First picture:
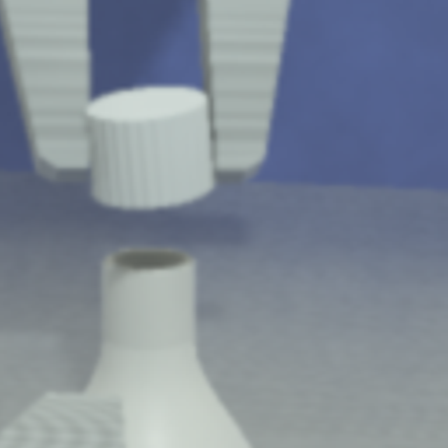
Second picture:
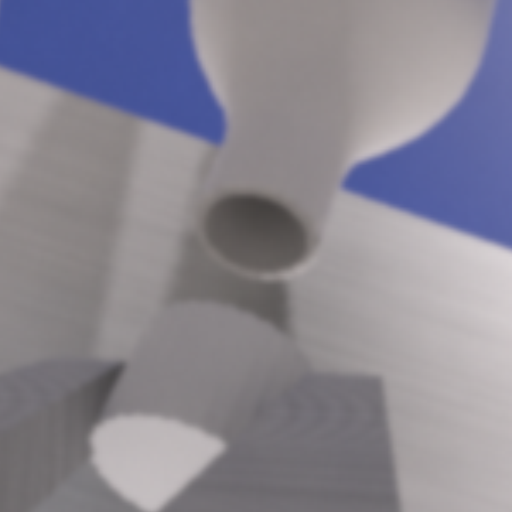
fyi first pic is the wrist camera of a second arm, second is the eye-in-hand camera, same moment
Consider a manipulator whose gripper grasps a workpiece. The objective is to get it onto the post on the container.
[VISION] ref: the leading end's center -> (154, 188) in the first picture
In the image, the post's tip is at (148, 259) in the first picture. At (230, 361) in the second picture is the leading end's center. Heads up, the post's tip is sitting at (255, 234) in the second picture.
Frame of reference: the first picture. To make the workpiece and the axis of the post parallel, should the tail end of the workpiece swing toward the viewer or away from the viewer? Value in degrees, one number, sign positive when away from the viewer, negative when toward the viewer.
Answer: 5
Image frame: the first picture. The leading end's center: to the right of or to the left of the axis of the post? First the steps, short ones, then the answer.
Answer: Leading end at (154, 188), post at (148, 259)
Gap along the axis ≈ 13.7 mm
Pushed straight on, it lands at (153, 269)
Its miss has a component of 5.1 px to the right
Scale that way ≈ 5.9 px/mm
Offset = 5.1 / 5.9 = 0.9 mm
Final answer: right
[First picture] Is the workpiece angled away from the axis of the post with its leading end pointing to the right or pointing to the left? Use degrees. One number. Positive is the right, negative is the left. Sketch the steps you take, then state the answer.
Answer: Leading end at (154, 188)
10 mm back along its center line: (148, 130)
If it were straight, that would be at (154, 129)
The difference has a component of 5.6 px to the left
At about 6.01 px/mm, that's 5.6 / 6.01 = 0.9 mm
Its tail end leans asin(0.9 / 10) = 5° that way, so its leading end points to the right
Final answer: 5
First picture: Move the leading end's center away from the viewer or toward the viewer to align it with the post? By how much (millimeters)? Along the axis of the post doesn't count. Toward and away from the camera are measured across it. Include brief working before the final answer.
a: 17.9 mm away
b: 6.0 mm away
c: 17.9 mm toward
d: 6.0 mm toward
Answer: The first picture: leading end at (154, 188), post at (148, 259)
The second picture: leading end at (230, 361), post at (255, 234)
Let g be the gap along the axis, d the offset away from the first picture's camera, and s the offset to the right in the first picture
s ≈ 0.9 mm
In the first picture it looks 11.6 mm out along the axis: 0.96 g + 0.27 d = 11.6
In the second picture it looks 13.9 mm out along the axis: 0.74 g - 0.65 d - 0.18 s = 13.9
Solving: g = 13.8 mm, d = -6.0 mm
Final answer: b
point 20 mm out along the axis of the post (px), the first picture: (149, 144)
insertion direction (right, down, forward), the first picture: [-0.01, 1.00, 0.07]
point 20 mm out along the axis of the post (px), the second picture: (204, 368)
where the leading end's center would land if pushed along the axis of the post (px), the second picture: (263, 271)
